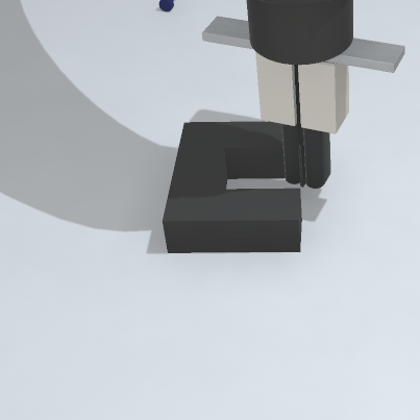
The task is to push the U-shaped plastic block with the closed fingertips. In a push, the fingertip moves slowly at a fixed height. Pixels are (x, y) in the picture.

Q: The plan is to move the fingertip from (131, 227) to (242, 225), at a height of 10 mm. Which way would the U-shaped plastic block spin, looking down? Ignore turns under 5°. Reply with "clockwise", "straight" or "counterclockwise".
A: counterclockwise
